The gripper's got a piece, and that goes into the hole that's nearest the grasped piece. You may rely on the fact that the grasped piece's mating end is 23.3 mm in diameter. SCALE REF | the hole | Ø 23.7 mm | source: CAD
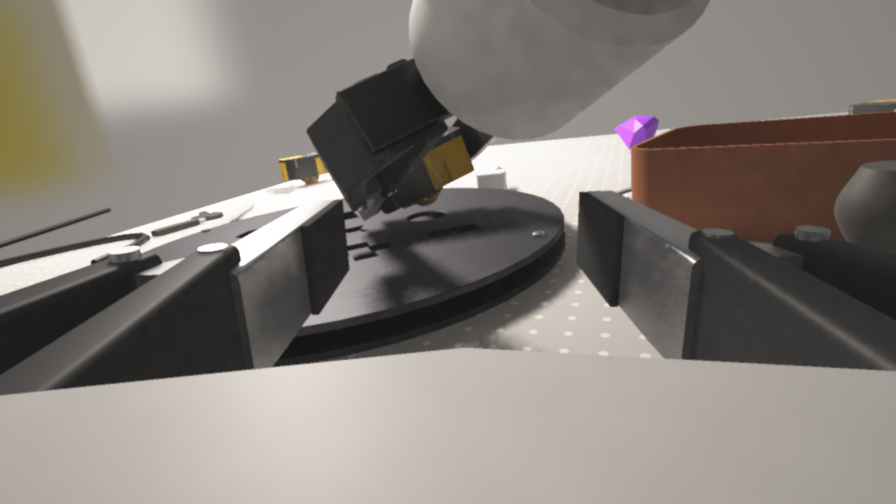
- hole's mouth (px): (426, 215)
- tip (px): (428, 202)
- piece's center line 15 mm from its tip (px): (419, 179)
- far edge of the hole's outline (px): (426, 211)
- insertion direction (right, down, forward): [0.13, 0.95, 0.29]
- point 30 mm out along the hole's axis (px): (419, 165)
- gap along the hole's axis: 7.5 mm
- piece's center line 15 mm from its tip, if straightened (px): (425, 177)
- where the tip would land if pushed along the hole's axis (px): (430, 214)
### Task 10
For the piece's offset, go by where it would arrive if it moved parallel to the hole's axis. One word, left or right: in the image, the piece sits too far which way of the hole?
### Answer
right
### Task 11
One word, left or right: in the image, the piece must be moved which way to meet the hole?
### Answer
left
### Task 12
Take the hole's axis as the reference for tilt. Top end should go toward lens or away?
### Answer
away
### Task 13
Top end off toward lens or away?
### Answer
toward
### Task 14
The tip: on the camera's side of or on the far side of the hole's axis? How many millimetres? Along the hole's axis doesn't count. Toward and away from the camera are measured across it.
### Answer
Hard to tell from this view: somewhere between 6.0 mm to the camera's side and 6.0 mm to the far side. I'd look again from closer, or from another side.
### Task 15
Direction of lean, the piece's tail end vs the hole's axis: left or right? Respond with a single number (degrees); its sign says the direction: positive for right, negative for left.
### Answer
-14
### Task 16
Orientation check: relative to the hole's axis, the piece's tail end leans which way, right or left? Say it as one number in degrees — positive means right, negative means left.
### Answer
-14
